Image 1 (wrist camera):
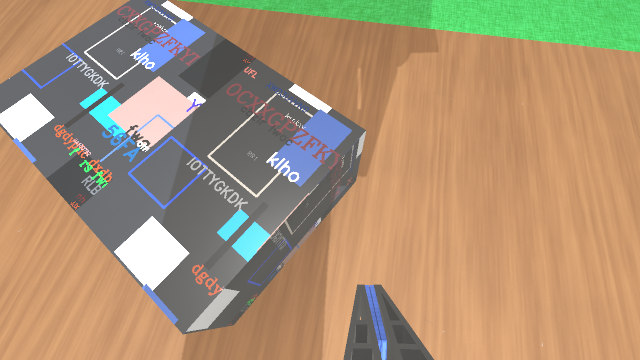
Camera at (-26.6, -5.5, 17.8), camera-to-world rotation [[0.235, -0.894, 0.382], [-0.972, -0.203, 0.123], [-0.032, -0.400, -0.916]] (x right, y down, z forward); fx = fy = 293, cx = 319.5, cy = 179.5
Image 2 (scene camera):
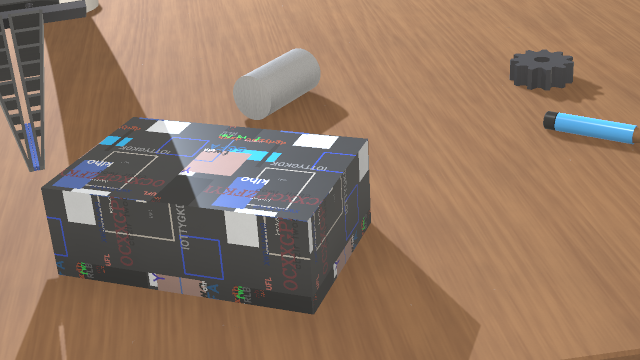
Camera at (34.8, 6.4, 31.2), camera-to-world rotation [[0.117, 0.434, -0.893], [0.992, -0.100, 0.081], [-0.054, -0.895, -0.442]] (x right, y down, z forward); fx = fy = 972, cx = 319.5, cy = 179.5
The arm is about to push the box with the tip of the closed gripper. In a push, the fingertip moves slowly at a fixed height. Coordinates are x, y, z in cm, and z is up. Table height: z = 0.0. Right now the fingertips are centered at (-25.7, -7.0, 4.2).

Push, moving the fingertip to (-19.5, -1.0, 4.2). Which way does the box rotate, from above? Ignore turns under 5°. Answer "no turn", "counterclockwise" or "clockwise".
counterclockwise

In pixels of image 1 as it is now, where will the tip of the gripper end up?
(277, 145)

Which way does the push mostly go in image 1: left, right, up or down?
up

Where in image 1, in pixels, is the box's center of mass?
(188, 145)
